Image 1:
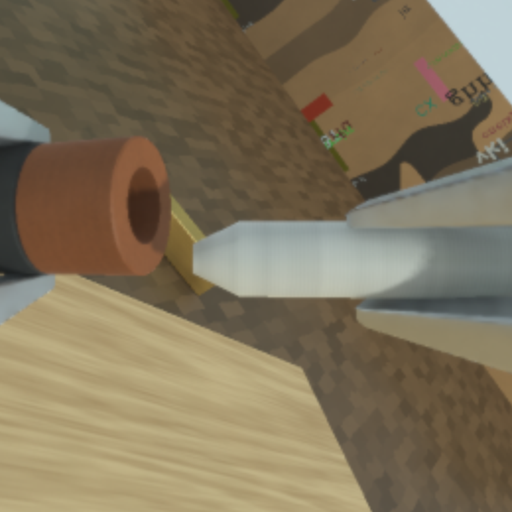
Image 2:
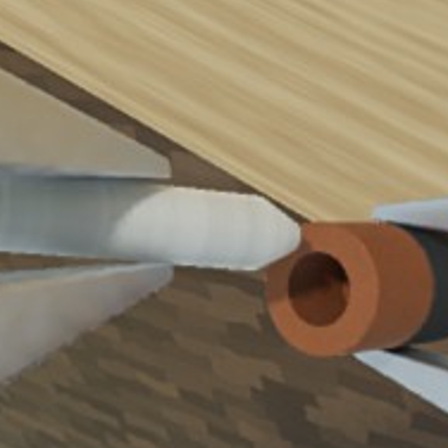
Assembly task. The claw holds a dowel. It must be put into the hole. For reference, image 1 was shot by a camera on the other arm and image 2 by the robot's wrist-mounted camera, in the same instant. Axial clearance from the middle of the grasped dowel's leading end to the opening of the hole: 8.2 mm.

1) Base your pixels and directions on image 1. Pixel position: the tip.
[193, 258]

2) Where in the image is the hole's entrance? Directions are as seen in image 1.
[144, 205]

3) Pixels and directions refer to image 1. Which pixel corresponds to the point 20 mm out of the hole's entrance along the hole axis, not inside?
[258, 201]

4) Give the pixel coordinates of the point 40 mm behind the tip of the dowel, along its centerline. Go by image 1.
[448, 259]

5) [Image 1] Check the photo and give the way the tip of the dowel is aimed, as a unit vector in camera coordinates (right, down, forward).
[-0.98, 0.01, 0.20]

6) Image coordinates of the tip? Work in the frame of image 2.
[292, 236]

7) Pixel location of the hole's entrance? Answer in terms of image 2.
[318, 289]

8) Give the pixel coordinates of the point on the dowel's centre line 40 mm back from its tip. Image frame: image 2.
[73, 215]

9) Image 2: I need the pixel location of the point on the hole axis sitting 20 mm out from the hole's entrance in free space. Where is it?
[246, 293]

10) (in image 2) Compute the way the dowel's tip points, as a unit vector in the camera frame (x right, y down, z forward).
[0.88, 0.08, 0.46]

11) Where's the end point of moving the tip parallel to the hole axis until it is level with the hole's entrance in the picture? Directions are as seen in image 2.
[320, 236]

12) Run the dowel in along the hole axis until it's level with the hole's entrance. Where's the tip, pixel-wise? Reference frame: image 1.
[148, 258]

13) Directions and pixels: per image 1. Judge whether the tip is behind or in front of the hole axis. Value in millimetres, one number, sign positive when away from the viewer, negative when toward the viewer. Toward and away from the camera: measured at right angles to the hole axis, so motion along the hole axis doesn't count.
+1.4

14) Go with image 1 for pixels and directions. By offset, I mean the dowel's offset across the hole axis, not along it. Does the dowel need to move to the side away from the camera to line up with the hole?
No

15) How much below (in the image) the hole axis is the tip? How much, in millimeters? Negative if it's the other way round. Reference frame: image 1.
+9.2

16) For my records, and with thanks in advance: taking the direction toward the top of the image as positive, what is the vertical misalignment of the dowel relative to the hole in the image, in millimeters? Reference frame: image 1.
-9.2 mm

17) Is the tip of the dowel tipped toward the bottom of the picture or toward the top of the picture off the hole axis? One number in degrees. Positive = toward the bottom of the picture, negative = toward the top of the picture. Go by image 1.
-1

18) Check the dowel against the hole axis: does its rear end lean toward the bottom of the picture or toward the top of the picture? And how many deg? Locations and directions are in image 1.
Down, 1 deg

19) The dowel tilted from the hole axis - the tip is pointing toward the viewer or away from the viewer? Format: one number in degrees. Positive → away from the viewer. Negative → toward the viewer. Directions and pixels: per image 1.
-20

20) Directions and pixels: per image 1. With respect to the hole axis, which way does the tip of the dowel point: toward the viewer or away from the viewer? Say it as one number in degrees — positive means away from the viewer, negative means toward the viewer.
-20

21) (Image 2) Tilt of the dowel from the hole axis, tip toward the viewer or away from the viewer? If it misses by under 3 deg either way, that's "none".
Toward

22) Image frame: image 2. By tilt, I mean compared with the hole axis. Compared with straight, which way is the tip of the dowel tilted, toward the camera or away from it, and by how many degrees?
Toward the camera, 19°
